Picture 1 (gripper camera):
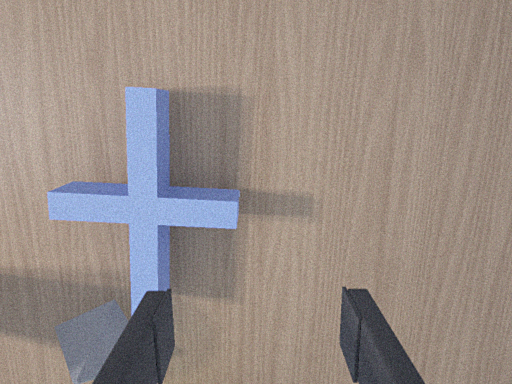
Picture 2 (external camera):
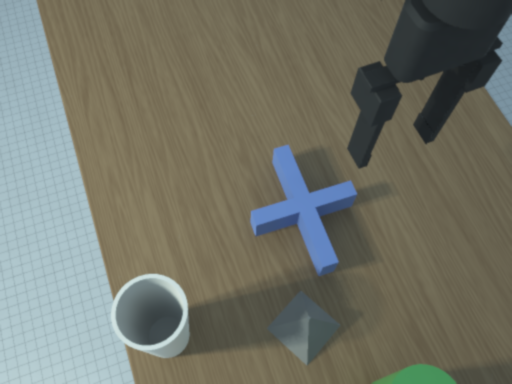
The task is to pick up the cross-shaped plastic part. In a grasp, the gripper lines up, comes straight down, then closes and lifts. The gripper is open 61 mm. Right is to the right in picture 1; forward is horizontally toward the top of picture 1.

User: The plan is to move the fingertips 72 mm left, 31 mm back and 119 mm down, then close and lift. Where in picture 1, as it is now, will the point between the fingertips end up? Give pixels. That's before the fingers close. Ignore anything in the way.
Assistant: [153, 261]

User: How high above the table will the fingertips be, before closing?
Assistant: 9 mm

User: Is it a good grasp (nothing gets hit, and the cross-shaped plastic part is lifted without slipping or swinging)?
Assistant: Yes.
